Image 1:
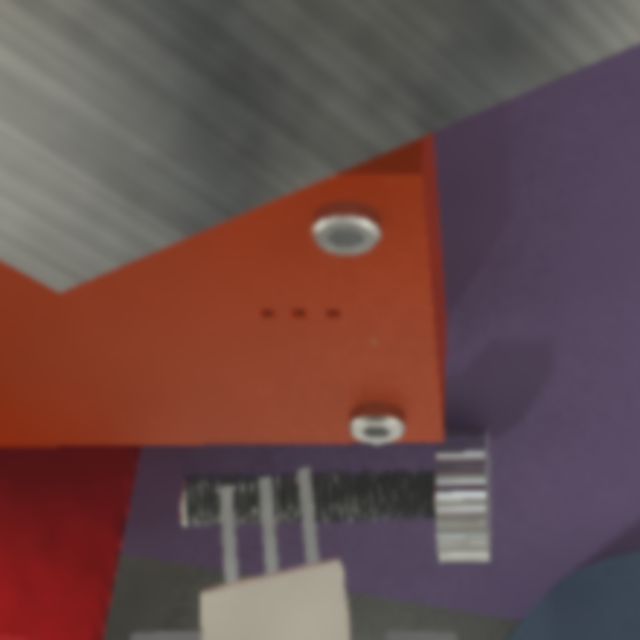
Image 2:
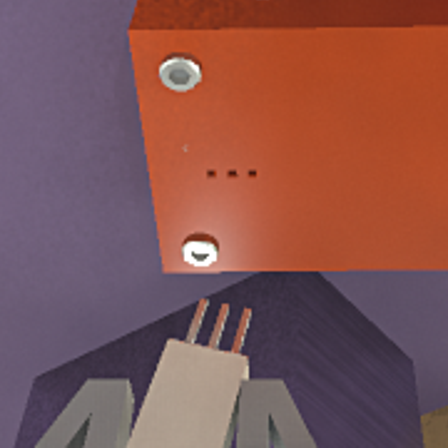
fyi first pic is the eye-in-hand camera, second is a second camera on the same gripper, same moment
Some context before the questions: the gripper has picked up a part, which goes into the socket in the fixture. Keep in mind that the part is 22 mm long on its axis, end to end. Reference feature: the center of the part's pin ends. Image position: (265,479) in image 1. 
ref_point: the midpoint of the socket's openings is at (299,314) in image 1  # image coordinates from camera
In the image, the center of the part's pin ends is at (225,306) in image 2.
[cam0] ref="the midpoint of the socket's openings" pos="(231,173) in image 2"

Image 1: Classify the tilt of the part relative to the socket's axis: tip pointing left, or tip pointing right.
left

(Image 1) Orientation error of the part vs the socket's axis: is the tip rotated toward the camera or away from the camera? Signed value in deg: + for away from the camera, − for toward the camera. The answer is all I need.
-3

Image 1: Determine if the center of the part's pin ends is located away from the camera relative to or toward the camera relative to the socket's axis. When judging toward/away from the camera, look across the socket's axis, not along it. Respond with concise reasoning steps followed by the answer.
Image 1: tip at (265,479), socket at (299,314)
Image 2: tip at (225,306), socket at (231,173)
Let g be the gap along the axis, d the offset away from image 1's camera, and s the offset to the right in image 1
s ≈ -1.0 mm
In image 1 it looks 10.1 mm out along the axis: 0.89 g + 0.46 d = 10.1
In image 2 it looks 13.5 mm out along the axis: 0.76 g - 0.65 d - 0.03 s = 13.5
Solving: g = 13.7 mm, d = -4.6 mm
Answer: toward
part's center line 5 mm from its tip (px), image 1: (272,564)
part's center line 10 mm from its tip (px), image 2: (195,397)
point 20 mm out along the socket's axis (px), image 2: (215,336)
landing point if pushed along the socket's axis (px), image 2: (235,200)
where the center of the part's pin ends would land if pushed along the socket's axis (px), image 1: (289,281)
